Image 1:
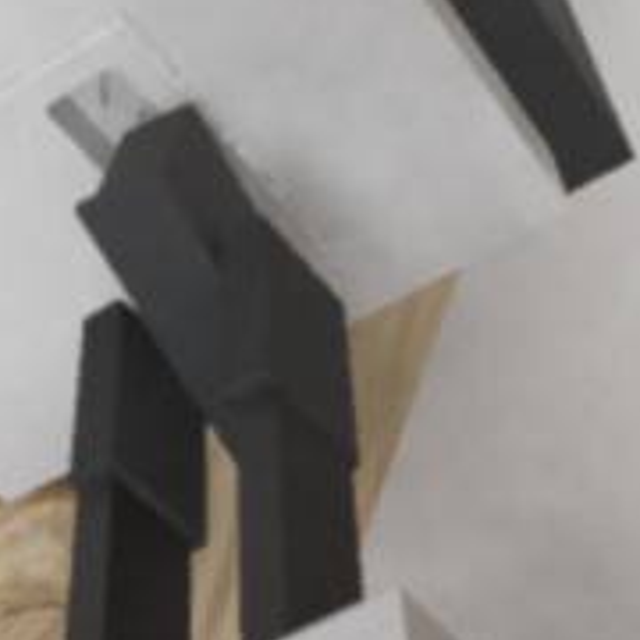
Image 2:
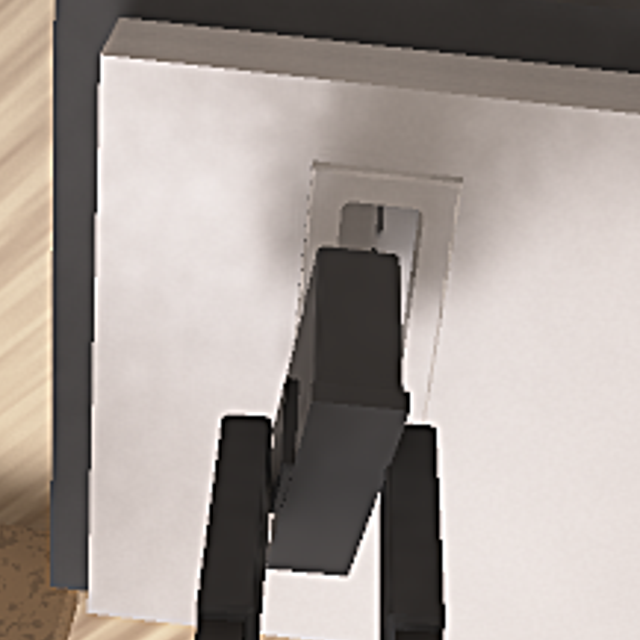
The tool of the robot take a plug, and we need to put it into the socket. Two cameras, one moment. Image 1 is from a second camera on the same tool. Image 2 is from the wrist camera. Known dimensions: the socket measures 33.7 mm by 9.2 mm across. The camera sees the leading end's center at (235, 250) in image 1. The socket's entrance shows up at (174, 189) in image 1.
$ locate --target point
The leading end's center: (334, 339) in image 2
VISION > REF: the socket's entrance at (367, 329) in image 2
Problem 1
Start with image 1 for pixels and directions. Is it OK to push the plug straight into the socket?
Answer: No. Tilt the plug's rear end 12° right and 15° away from the camera, pivoting on its leading end. Roll it 4° counterclockwise, as seen from its rear end. Move the plug 5.4 mm left and 2.0 mm toward the camera. Then push it straight in.
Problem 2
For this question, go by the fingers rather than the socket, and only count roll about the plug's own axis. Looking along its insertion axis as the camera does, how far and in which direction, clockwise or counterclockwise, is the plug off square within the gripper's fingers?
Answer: It's 7° clockwise off square in the fingers.
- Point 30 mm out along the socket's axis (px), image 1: (199, 399)
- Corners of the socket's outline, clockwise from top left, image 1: (40, 109), (115, 62), (295, 261), (225, 298)
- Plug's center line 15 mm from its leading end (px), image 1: (214, 325)
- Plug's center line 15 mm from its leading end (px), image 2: (332, 467)
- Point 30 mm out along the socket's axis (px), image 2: (358, 521)
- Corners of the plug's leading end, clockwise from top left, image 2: (318, 243), (401, 252), (348, 421), (277, 413)
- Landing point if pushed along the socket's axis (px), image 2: (338, 294)
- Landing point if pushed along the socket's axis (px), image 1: (227, 196)
